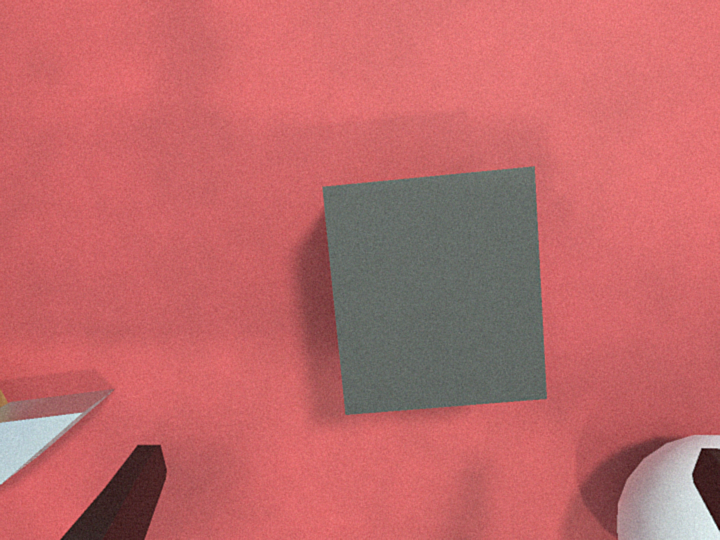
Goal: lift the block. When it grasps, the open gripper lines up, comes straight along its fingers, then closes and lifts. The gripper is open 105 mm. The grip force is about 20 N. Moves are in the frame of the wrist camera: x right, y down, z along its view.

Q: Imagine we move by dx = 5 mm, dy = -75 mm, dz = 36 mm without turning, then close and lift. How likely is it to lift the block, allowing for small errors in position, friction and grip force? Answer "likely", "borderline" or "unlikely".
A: unlikely

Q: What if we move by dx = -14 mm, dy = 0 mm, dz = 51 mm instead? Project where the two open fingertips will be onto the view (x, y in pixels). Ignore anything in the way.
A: (178, 397) and (537, 398)

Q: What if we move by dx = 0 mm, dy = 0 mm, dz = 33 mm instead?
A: (209, 413) and (616, 415)

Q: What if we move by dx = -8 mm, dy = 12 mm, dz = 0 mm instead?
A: (126, 516) and (657, 521)
